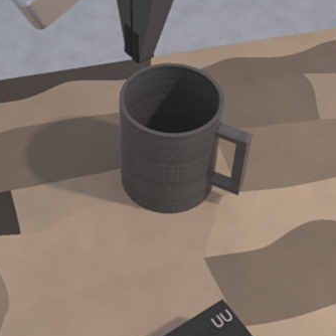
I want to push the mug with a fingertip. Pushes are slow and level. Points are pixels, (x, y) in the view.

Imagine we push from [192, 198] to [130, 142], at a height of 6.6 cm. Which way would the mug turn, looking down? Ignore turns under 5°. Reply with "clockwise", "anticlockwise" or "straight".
clockwise
